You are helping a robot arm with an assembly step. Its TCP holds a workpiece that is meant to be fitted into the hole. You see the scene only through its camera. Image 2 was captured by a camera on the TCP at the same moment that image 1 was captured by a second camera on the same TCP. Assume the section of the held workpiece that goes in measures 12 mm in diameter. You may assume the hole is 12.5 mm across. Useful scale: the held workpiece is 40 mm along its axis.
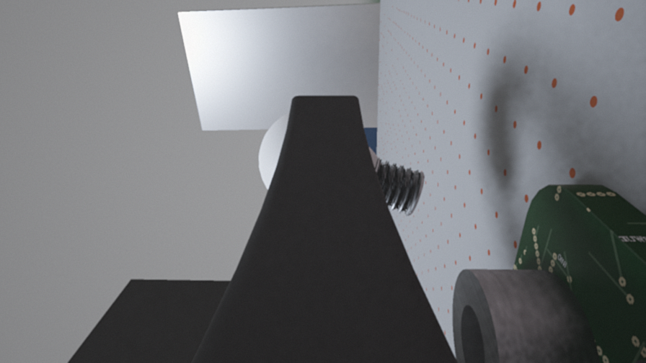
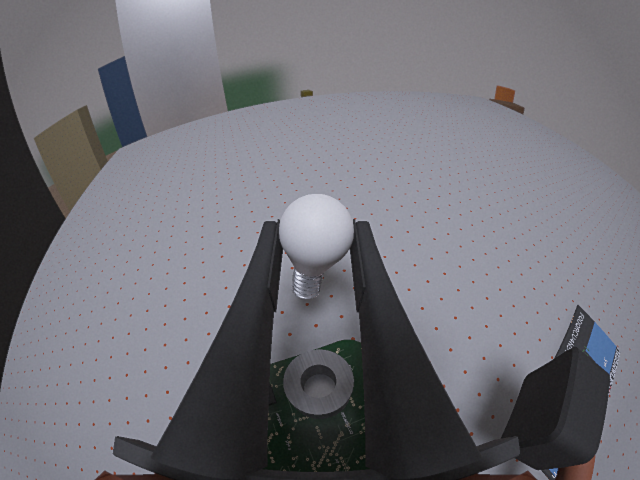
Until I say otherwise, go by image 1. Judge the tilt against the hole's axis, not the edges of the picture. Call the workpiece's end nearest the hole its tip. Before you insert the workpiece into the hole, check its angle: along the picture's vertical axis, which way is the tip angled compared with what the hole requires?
Down

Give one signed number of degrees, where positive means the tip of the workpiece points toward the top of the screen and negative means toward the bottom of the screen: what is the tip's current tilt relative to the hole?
-18

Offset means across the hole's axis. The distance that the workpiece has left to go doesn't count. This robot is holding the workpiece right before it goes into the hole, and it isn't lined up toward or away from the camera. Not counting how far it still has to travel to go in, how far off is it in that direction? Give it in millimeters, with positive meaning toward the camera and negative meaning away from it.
-23.1 mm

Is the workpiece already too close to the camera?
No

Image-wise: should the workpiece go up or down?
Down

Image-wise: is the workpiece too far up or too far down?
Too far up

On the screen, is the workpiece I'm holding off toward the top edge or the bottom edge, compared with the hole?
top

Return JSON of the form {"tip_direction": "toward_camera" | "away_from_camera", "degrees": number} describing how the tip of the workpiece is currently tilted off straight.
{"tip_direction": "away_from_camera", "degrees": 5}

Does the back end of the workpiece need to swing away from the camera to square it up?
Yes

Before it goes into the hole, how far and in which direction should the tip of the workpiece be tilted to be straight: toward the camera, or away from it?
5° toward the camera
